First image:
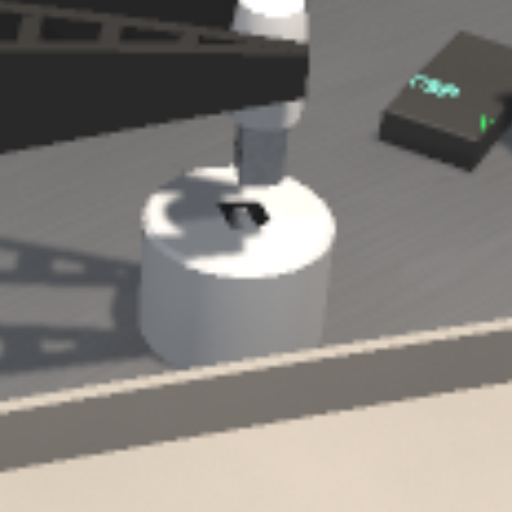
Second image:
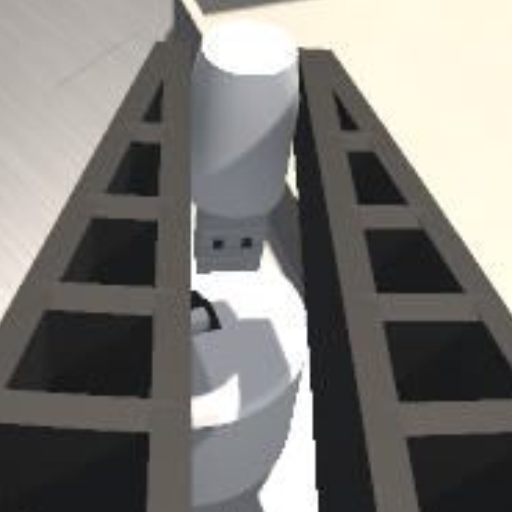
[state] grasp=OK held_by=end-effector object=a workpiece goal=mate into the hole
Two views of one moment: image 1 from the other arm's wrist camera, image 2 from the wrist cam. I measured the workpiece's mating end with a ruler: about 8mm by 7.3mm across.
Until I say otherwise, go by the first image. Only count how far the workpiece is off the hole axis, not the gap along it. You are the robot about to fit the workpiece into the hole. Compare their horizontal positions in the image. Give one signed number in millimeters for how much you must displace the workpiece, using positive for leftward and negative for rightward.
+1.7 mm
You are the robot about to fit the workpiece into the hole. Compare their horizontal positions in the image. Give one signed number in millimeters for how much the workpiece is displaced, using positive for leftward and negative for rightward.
-1.7 mm
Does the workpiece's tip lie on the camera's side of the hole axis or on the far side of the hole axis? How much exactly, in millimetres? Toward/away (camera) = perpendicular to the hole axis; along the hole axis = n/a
4.6 mm to the camera's side
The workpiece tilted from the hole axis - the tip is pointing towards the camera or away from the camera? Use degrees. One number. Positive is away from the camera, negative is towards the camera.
2
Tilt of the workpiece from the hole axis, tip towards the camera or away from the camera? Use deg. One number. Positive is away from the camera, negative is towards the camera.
2
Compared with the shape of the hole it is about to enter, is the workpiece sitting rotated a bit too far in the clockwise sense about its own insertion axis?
Yes
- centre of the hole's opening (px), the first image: [245, 214]
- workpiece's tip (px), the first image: [258, 174]
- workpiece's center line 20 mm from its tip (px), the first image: [267, 70]
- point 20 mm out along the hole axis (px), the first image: [253, 113]
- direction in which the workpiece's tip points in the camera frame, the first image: [-0.03, 0.67, 0.74]
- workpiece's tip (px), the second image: [224, 252]
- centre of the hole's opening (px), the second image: [184, 314]
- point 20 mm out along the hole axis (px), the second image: [189, 212]
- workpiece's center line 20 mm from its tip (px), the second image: [238, 136]
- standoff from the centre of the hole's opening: 11.3 mm
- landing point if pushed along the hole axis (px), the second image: [219, 306]
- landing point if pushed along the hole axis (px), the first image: [254, 230]
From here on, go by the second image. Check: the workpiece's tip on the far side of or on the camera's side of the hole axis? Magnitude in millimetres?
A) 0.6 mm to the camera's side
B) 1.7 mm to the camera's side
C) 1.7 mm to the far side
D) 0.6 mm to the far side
C
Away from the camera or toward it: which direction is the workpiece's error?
Away from the camera.
